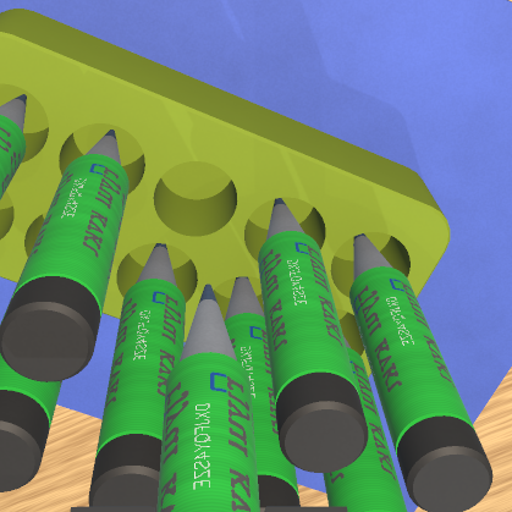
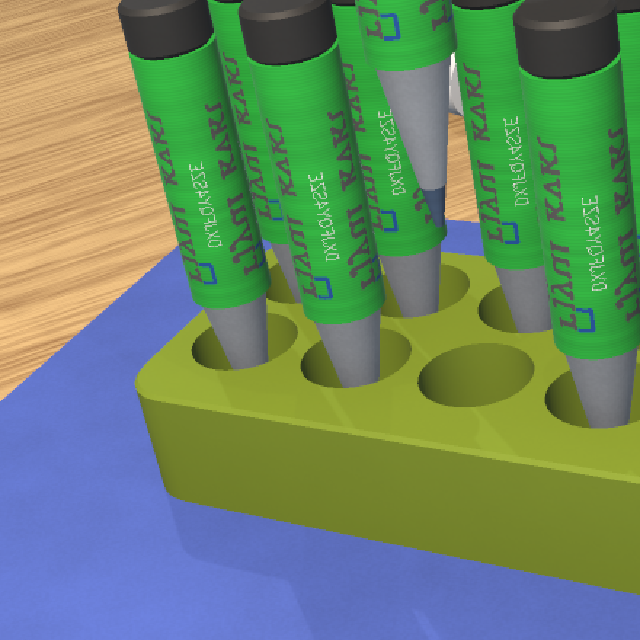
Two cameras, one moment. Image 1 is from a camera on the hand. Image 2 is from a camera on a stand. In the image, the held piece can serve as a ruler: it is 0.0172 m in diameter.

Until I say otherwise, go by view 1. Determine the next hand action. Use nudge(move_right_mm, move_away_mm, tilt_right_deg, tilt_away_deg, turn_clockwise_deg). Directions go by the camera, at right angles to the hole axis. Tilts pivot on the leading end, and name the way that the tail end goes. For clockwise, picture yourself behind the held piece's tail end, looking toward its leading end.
nudge(-3.6, -9.0, 0, 0, 0)
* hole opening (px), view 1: [195, 199]
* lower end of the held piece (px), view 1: [208, 286]
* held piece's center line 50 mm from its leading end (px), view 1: [208, 439]
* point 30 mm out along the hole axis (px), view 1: [193, 256]
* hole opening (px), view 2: [475, 374]
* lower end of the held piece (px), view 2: [439, 225]
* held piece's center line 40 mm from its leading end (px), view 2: [408, 31]
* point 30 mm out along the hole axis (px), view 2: [454, 242]
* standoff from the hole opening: 29.4 mm
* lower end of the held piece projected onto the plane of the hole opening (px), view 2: [460, 352]
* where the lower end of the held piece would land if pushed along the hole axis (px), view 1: [207, 228]
